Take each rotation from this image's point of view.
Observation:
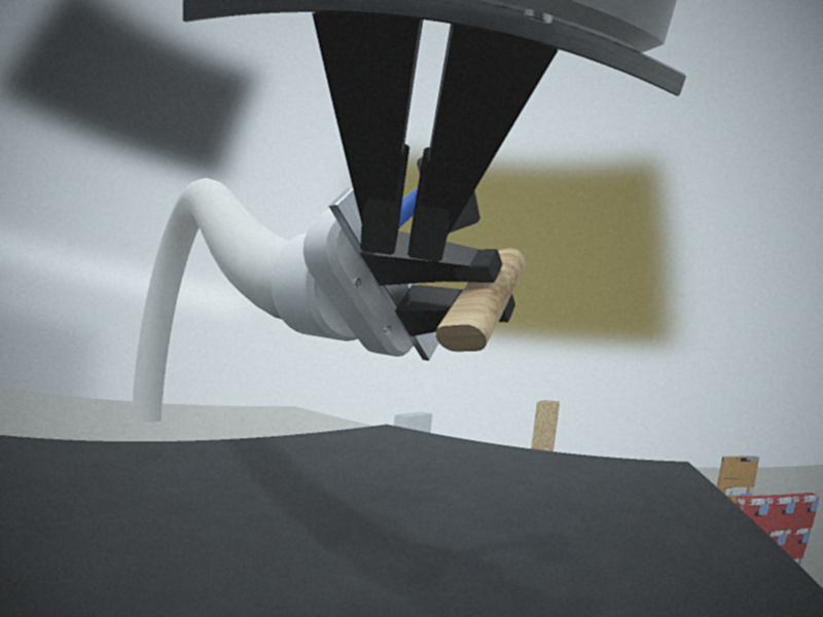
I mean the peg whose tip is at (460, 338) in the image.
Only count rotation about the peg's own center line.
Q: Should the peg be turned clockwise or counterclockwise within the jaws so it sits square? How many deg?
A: Clockwise, 6.1°
